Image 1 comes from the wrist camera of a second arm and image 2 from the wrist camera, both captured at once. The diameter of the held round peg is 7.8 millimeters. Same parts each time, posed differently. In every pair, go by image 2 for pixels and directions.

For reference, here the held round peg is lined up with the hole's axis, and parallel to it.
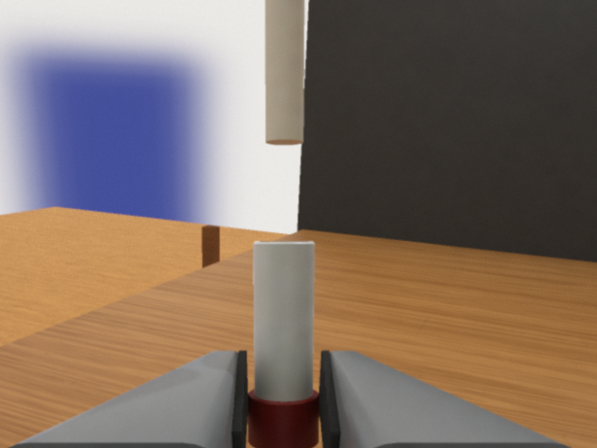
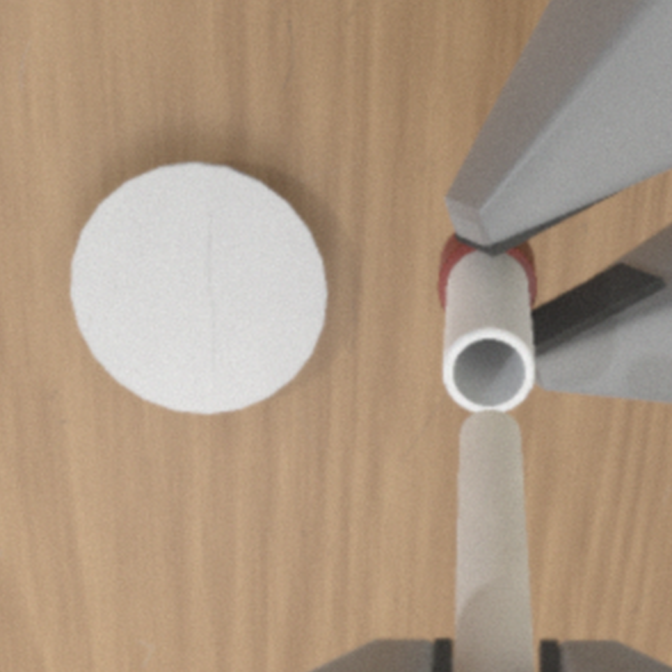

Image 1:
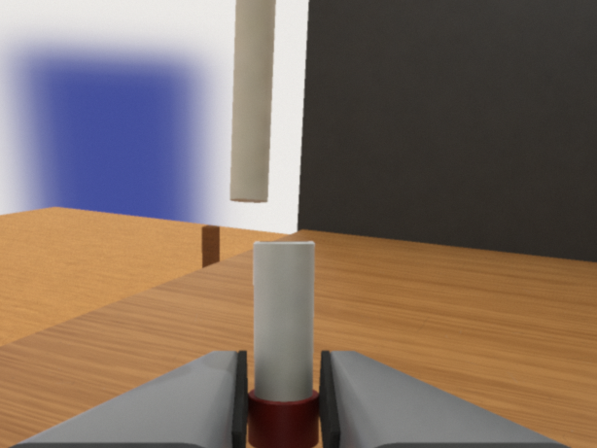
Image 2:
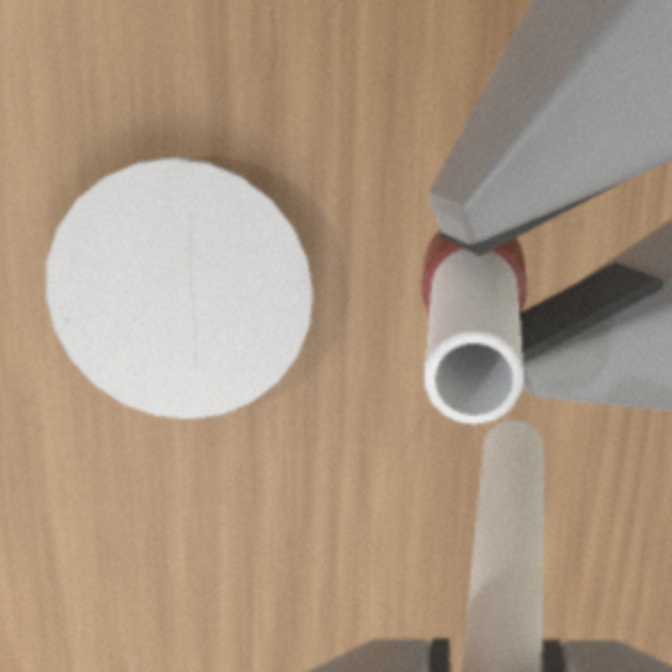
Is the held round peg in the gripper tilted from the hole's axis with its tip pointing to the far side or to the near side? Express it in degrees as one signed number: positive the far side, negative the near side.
2
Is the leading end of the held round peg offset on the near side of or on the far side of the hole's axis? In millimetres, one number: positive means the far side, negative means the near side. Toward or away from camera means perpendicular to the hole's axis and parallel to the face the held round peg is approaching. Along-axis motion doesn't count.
5.9
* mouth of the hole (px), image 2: (473, 379)
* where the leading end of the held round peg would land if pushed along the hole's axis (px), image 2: (512, 420)
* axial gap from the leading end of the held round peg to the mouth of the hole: 8.1 mm

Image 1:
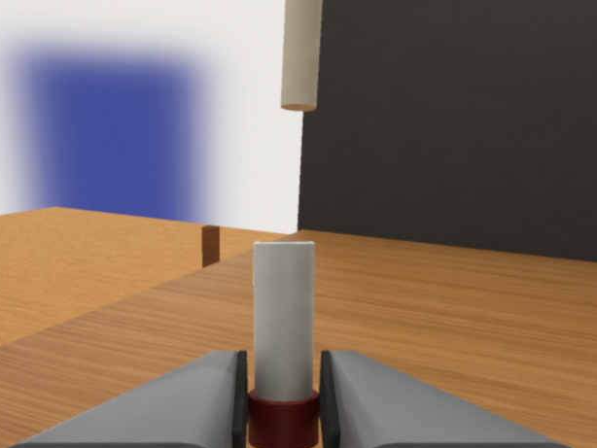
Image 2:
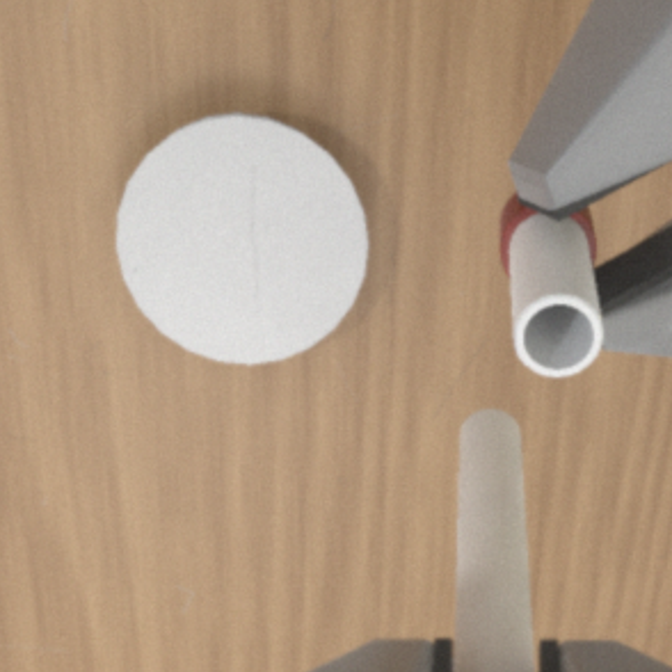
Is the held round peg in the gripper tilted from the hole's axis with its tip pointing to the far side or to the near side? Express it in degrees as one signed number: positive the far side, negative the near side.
3
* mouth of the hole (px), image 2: (558, 337)
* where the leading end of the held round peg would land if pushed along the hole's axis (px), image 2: (488, 339)
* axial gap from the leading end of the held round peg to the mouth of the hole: 28.5 mm
